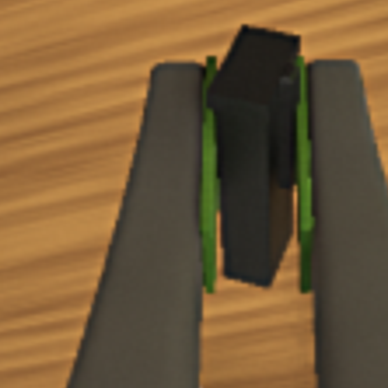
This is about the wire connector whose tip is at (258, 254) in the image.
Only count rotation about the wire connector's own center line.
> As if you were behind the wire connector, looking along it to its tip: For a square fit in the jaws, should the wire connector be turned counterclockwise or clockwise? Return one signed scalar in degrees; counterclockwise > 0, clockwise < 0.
19
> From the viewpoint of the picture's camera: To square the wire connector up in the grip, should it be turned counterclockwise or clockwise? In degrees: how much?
counterclockwise, 19 deg
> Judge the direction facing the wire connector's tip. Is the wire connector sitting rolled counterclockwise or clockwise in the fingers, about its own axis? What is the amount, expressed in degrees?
counterclockwise, 19 deg
